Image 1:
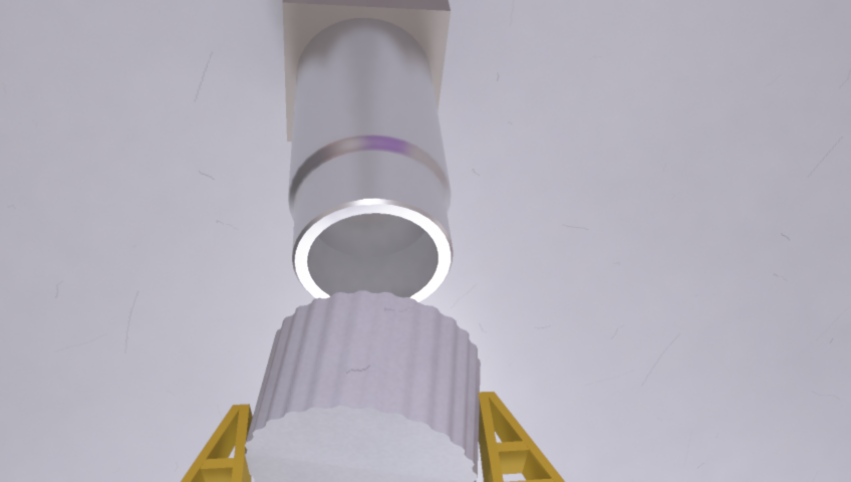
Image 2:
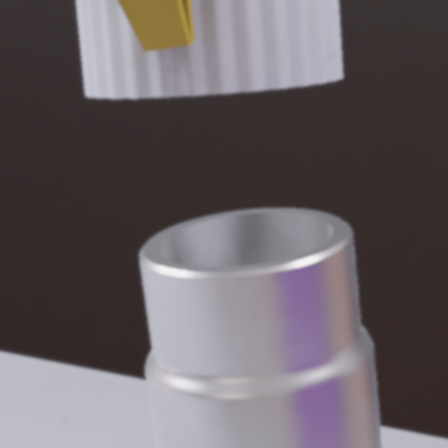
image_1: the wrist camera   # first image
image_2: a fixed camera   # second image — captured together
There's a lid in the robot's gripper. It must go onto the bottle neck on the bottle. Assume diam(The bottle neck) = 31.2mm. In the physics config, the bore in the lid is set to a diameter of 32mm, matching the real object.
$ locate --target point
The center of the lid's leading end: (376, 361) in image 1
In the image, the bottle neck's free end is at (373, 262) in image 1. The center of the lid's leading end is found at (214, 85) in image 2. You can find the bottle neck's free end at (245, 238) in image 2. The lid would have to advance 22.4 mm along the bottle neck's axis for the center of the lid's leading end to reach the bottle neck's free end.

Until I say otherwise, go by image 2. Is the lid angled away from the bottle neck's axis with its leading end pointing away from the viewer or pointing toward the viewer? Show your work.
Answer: If it were straight, the lid would be seen about 78° from end-on
It's seen about 87° from end-on
Its rear end leans 87 - 78 = 9° away from the viewer, so its leading end points toward the viewer
So: toward
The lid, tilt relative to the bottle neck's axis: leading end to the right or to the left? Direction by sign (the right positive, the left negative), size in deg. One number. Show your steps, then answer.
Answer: Leading end at (214, 85)
10 mm back along its center line: (208, 12)
If it were straight, that would be at (206, 13)
The difference has a component of 3.0 px to the right
At about 7.21 px/mm, that's 3.0 / 7.21 = 0.4 mm
Its rear end leans asin(0.4 / 10) = 2° that way, so its leading end points to the left
So: -2
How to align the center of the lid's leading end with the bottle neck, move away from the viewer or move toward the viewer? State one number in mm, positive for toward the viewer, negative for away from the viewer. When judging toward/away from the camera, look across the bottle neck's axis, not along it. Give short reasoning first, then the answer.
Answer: Image 2: leading end at (214, 85), bottle neck at (245, 238)
Image 1: leading end at (376, 361), bottle neck at (373, 262)
Let g be the gap along the axis, d the offset away from image 2's camera, and s the offset to the right in image 2
s ≈ -1.8 mm
In image 2 it looks 21.6 mm out along the axis: 0.96 g + 0.29 d = 21.6
In image 1 it looks -0.3 mm across the axis (right is positive): -0.96 d - 0.26 s = -0.3
Solving: g = 22.3 mm, d = 0.8 mm
So: 0.8
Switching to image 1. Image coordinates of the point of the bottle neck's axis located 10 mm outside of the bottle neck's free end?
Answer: (375, 300)
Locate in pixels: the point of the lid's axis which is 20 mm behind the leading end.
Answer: (361, 463)
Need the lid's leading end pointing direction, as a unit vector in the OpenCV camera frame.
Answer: [0.07, -0.69, 0.72]
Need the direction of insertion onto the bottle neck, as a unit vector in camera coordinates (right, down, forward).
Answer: [-0.08, -0.69, 0.72]
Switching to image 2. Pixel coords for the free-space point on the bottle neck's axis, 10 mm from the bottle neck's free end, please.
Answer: (237, 171)
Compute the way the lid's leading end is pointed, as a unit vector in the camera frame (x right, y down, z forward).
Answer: [0.07, 0.96, 0.28]
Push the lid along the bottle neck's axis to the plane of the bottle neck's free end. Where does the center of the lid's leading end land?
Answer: (232, 238)
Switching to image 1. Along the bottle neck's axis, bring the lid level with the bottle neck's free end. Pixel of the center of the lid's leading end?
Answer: (372, 269)
